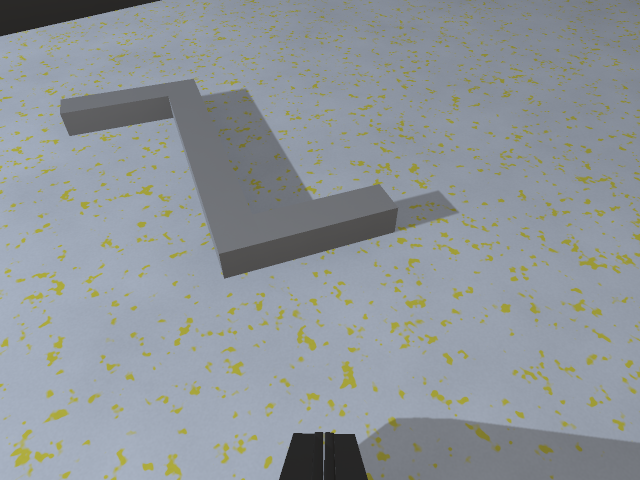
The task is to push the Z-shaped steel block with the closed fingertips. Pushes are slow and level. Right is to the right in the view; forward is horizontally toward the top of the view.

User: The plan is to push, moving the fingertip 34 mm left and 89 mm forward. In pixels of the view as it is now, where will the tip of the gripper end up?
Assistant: (231, 219)

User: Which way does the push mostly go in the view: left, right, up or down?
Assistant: up

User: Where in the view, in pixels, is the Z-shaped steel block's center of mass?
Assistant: (205, 157)

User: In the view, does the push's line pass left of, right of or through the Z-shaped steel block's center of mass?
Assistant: Through it

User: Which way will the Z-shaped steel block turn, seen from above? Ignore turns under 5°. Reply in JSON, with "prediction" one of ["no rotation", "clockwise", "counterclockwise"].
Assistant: {"prediction": "no rotation"}
